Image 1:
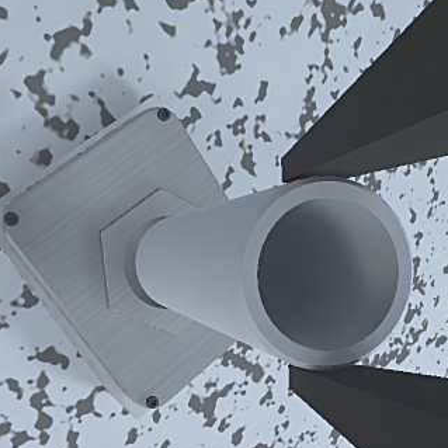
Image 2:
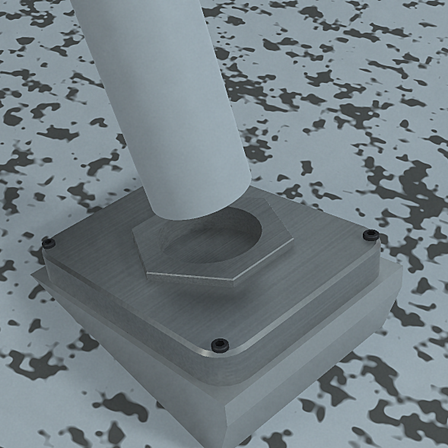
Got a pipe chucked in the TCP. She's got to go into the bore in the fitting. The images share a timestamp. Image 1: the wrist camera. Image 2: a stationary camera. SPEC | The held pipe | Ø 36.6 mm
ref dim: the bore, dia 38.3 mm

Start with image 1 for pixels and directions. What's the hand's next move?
Swing the pipe's rear end 11° away from the camera, pivoting on its tip. Shift the pipe 1.1 mm away from the camera. Then guide it straight in.
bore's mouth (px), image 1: (168,262)
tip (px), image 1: (182,262)
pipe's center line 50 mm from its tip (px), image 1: (215,265)
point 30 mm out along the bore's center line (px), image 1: (197,266)
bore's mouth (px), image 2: (208,233)
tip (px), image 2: (200,189)
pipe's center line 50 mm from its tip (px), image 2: (154,58)
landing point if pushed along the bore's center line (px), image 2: (205,232)
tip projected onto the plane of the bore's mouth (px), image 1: (166,261)
